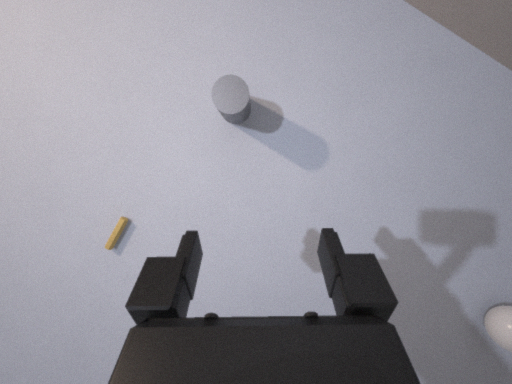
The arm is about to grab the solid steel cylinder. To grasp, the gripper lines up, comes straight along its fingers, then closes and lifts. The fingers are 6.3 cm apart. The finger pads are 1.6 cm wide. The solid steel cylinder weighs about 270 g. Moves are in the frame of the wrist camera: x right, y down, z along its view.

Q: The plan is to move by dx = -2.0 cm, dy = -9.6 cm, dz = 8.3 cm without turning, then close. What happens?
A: It's held firmly, and lifts cleanly.

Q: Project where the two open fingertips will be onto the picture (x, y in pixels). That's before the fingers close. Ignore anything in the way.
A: (199, 113) and (271, 112)

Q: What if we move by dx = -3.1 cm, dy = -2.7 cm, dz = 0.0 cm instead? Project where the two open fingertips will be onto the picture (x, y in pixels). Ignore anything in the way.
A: (143, 192) and (261, 189)

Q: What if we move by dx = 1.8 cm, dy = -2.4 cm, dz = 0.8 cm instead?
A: (235, 197) and (346, 195)
